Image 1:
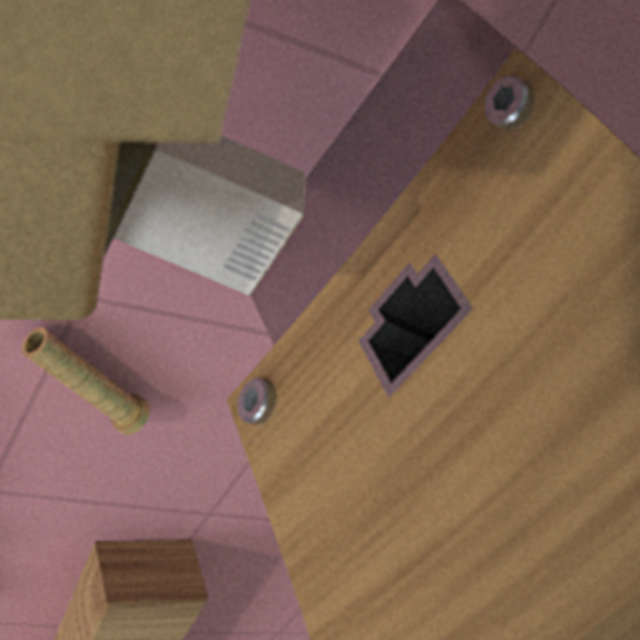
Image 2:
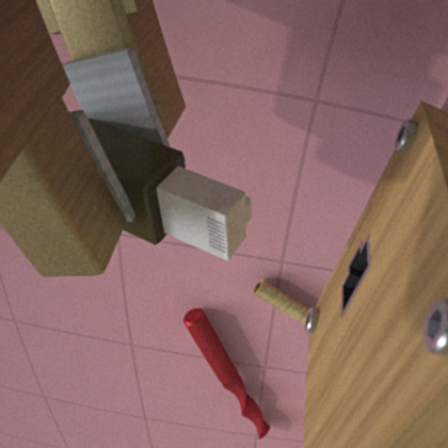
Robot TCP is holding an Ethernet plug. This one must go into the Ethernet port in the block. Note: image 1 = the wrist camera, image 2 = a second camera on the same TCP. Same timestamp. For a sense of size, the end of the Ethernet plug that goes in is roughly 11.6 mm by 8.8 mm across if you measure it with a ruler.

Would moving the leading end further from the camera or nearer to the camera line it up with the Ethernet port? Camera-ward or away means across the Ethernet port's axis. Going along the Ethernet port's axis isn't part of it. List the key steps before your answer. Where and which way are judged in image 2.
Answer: Image 2: leading end at (237, 227), Ethernet port at (354, 276)
Image 1: leading end at (279, 235), Ethernet port at (413, 325)
Let g be the gap along the axis, d the offset away from image 2's camera, and s the offset downward in image 2
s ≈ -2.4 mm
In image 2 it looks 22.5 mm out along the axis: 0.97 g + 0.26 d = 22.5
In image 1 it looks 15.4 mm out along the axis: 0.69 g + 0.71 d - 0.16 s = 15.4
Solving: g = 23.7 mm, d = -1.9 mm
=> further
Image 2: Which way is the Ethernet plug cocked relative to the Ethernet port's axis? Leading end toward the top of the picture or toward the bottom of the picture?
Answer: down
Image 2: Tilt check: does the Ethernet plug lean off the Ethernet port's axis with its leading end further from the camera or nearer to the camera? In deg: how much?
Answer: 22° nearer
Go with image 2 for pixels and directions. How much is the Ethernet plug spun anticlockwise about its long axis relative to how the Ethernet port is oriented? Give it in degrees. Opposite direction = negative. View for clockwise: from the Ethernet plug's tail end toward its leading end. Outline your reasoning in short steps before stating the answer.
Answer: Across its leading end, its midline runs from (224, 244) to (249, 212)
Matched to the Ethernet port, that would run from (224, 239) to (249, 216)
So it's rolled about 13° clockwise
=> -13
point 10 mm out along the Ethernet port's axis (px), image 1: (355, 299)
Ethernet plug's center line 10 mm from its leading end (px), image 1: (185, 195)
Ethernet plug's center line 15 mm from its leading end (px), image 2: (169, 199)
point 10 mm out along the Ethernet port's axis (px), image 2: (304, 261)
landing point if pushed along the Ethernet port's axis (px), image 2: (361, 265)
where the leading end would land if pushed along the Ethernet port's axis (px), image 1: (430, 306)
